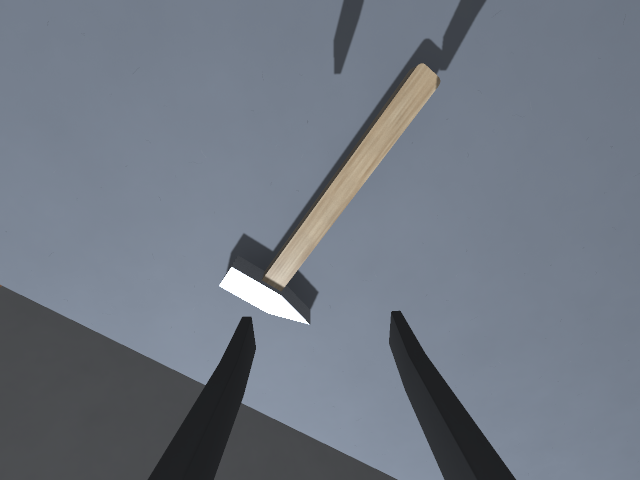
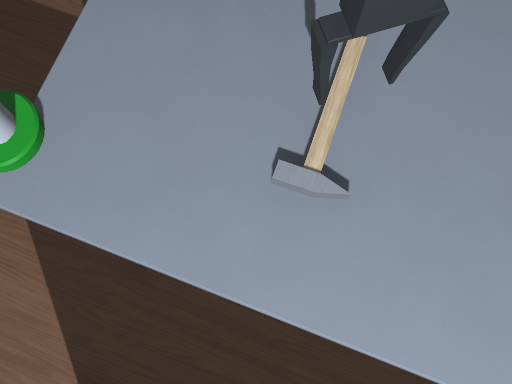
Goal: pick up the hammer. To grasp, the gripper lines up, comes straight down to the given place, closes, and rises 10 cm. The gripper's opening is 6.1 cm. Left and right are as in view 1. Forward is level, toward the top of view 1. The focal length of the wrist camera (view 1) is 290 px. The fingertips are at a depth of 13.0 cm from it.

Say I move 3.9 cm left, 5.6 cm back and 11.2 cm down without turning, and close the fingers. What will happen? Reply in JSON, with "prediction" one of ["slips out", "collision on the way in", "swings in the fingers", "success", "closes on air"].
{"prediction": "success"}

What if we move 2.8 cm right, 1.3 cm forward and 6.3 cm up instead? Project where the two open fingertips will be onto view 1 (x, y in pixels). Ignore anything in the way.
(319, 469) and (583, 459)

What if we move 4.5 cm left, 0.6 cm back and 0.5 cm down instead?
(161, 337) and (290, 332)

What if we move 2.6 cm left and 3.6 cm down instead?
(220, 291) and (328, 287)

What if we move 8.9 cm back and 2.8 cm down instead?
(273, 415) and (367, 411)

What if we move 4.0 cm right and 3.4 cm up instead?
(353, 399) and (531, 392)

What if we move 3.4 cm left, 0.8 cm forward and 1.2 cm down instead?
(184, 304) and (313, 300)

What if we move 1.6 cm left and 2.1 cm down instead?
(229, 306) and (348, 301)

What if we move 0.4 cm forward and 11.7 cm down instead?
(280, 232) and (355, 230)
